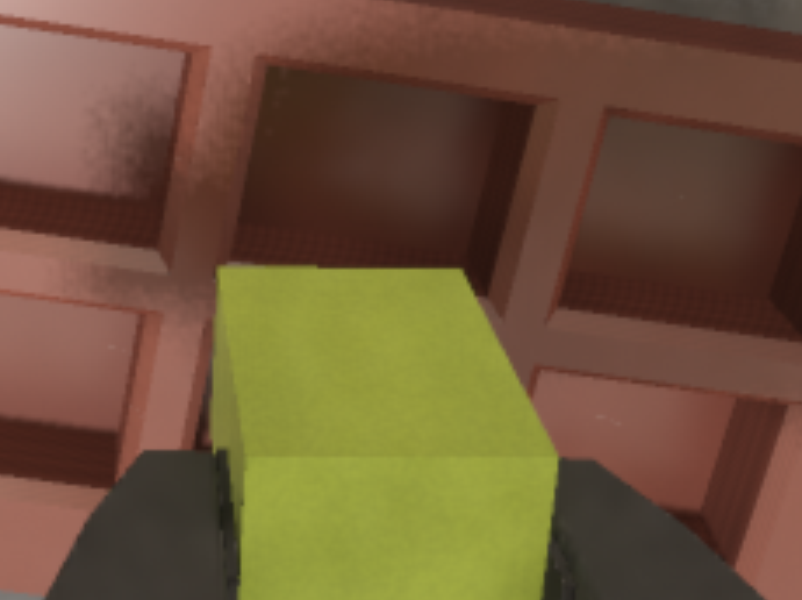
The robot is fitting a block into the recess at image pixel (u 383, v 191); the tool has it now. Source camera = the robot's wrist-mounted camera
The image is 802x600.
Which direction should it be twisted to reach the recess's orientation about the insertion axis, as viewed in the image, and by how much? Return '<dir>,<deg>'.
clockwise,7.7

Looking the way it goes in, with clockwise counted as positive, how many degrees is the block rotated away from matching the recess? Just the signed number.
-7.7

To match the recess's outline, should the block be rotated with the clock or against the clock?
with

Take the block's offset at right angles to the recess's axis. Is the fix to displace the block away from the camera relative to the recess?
No

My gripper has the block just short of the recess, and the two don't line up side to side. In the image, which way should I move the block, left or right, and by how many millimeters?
Right, 12 mm

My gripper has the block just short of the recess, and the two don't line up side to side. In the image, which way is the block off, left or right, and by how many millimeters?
Left, 12 mm
